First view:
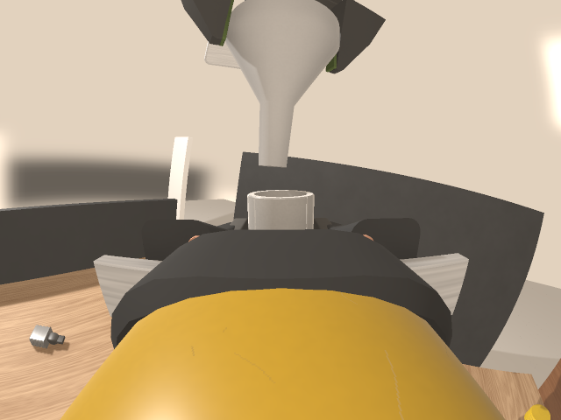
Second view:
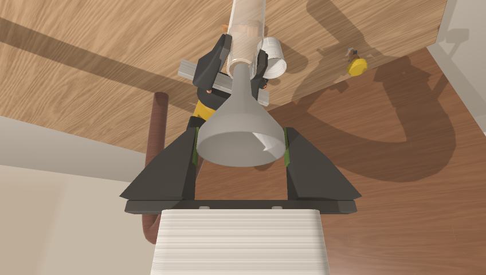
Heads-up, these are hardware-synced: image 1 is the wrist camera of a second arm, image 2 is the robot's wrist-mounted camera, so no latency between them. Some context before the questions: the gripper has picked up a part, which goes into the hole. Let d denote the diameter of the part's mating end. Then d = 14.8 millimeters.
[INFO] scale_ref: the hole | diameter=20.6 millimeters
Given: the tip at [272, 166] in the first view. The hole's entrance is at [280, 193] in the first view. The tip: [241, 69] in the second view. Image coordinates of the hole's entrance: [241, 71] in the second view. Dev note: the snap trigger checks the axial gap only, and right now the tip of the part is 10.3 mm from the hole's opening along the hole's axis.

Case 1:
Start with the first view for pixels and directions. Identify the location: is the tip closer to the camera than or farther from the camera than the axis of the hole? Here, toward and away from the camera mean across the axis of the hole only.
Farther
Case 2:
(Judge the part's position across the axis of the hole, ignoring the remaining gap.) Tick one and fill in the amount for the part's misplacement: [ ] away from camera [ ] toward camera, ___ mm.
Away from camera, 10.9 mm
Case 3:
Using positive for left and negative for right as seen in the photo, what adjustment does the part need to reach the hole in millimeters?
-3.3 mm
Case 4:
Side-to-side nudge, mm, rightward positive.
3.3 mm
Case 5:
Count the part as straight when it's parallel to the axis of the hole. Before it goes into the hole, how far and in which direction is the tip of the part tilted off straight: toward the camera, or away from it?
2° toward the camera
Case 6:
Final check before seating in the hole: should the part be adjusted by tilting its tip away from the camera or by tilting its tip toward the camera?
It should be adjusted by tilting its tip 2° away from the camera.
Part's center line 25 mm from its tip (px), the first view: [276, 109]
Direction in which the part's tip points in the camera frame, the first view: [-0.07, 0.98, 0.16]
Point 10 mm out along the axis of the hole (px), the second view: [240, 80]
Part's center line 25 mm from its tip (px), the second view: [241, 95]
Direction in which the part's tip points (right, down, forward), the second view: [0.00, -0.89, 0.46]
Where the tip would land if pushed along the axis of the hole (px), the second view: [242, 60]
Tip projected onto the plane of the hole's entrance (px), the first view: [272, 190]
